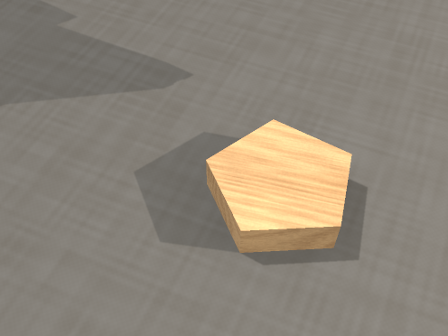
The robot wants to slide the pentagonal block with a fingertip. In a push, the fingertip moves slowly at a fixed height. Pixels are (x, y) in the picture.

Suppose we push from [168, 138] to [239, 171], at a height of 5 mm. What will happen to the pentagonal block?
It slides along with almost no turn.

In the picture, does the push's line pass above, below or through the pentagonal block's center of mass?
Through it

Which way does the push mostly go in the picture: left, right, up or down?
right
